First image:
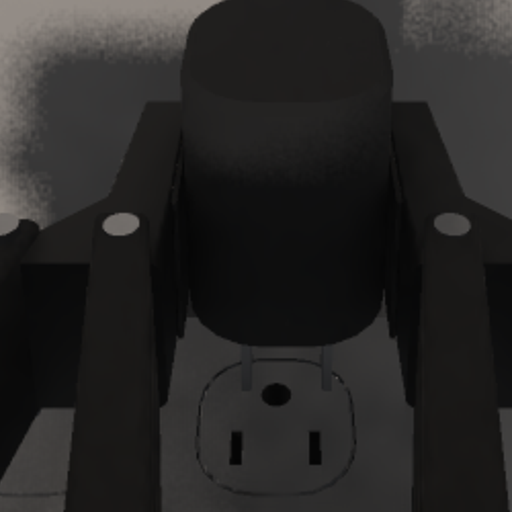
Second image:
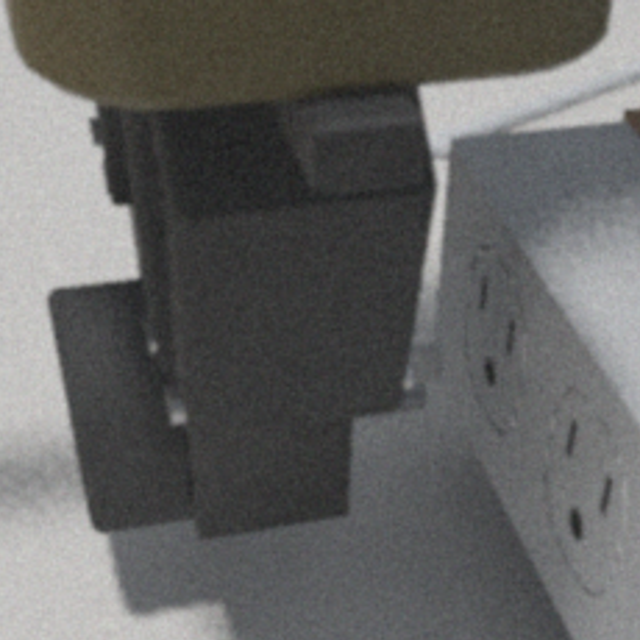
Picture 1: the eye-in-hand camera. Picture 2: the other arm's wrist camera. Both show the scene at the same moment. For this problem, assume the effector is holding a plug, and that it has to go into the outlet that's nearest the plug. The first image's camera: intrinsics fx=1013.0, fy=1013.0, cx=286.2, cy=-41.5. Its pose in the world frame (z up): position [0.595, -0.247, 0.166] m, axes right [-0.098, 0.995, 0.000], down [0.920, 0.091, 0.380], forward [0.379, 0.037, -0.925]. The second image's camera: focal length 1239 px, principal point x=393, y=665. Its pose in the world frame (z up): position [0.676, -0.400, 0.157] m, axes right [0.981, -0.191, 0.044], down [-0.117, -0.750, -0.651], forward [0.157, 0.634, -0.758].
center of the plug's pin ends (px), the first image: x=286, y=354
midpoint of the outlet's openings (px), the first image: x=276, y=422
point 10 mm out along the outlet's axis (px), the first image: x=275, y=376
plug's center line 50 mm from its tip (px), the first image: x=286, y=90
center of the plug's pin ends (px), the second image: x=425, y=365
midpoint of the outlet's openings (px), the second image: x=493, y=342
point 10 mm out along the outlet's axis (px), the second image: x=435, y=350
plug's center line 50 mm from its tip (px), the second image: x=120, y=409
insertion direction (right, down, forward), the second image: [0.96, -0.19, 0.22]
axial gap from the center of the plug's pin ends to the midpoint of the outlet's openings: 11 mm
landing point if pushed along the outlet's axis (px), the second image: x=487, y=356
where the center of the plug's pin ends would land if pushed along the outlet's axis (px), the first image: x=286, y=403

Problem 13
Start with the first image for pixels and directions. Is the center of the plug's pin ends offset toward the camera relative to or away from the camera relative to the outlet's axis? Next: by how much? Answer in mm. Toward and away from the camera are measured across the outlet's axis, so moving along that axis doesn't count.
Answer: away, 4 mm

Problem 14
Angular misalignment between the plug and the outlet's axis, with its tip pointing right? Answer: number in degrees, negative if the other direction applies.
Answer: 0
